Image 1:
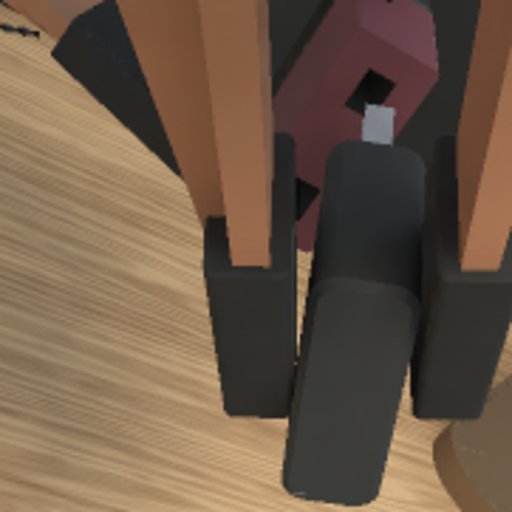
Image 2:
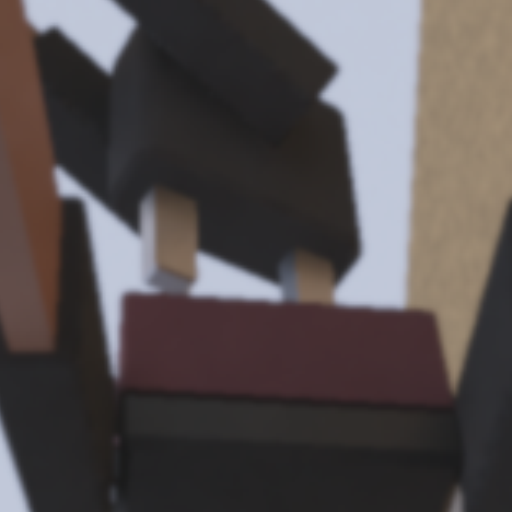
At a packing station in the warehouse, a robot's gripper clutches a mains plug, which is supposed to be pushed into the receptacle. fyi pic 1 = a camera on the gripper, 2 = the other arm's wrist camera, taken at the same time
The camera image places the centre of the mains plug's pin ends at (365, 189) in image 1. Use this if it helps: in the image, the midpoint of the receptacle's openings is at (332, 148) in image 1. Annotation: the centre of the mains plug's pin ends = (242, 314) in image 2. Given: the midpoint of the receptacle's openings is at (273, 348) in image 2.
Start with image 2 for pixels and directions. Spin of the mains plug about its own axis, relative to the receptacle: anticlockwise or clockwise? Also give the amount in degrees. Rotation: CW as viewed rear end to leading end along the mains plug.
24 degrees anticlockwise

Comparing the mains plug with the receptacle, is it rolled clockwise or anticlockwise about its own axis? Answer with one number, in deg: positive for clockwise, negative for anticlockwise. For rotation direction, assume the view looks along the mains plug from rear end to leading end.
-24

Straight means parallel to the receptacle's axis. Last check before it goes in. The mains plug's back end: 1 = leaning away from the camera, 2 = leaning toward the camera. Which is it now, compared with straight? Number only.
2

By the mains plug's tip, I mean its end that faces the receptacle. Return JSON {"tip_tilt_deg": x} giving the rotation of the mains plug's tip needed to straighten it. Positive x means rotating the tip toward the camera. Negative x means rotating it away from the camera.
{"tip_tilt_deg": 5}

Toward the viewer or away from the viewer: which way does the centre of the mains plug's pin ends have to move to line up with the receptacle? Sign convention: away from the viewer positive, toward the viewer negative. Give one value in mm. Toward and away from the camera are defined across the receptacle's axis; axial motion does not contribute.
-3.4

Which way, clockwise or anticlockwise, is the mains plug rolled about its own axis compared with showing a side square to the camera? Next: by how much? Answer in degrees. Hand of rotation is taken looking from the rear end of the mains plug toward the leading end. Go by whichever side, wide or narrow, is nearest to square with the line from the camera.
33 degrees anticlockwise

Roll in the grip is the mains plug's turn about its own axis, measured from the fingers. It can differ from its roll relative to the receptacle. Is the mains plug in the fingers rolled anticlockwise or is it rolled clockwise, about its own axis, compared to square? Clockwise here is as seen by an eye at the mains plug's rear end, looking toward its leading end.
Clockwise

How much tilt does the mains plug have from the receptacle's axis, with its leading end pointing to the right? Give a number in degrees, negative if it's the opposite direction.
-1

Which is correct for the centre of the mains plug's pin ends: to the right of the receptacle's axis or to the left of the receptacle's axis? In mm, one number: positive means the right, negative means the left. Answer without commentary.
-3.6

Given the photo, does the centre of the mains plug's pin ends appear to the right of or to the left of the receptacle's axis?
Left
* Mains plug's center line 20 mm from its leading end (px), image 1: (358, 267)
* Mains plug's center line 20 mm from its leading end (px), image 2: (237, 218)
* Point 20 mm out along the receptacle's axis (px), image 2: (265, 254)
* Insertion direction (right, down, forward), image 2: [0.04, 0.74, -0.67]
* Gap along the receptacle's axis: 11.8 mm
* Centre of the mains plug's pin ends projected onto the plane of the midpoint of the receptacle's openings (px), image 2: (246, 371)
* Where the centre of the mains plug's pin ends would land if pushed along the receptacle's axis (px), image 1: (363, 146)

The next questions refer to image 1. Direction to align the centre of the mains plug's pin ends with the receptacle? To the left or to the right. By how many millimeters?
5.0 mm left

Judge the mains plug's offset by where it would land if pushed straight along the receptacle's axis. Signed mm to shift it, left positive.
5.0 mm

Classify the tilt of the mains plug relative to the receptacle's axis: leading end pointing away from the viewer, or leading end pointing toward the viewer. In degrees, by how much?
3 degrees away

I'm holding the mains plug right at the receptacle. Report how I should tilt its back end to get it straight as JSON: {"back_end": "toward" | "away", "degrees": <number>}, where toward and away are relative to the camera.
{"back_end": "away", "degrees": 3}
